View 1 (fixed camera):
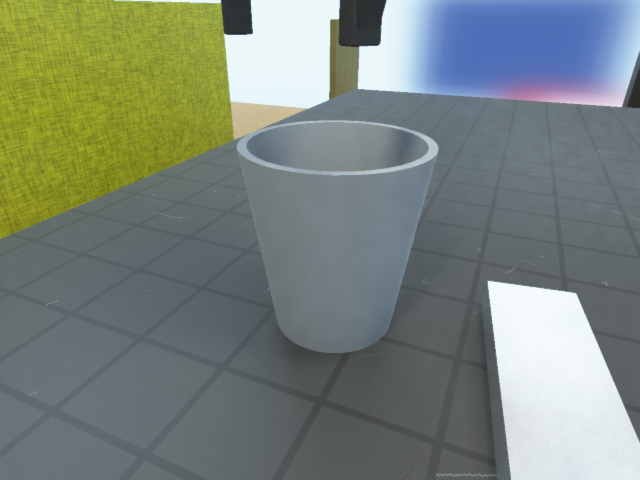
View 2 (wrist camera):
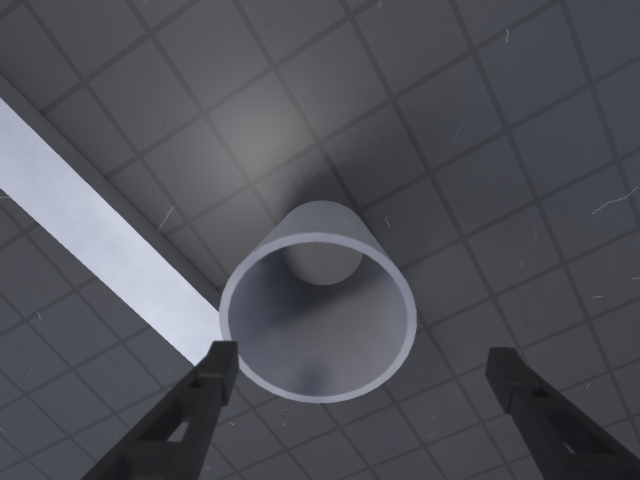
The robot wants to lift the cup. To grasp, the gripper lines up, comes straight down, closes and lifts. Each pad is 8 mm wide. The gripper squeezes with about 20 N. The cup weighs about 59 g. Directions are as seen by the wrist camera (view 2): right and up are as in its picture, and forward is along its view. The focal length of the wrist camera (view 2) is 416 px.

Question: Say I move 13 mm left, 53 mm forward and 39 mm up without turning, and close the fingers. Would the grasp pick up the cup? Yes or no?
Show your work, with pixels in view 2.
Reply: Open fingertips: (232, 229) and (405, 232)
Their height above the table: 56 mm
Way in: clear.
The fingers overlap it by 27 mm from their tips.
They meet a corner or a slope.
That's too steep for friction to hold.
Answer: No

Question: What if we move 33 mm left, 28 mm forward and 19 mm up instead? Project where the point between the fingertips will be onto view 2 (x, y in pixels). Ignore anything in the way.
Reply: (263, 284)

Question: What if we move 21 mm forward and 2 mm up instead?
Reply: (355, 335)
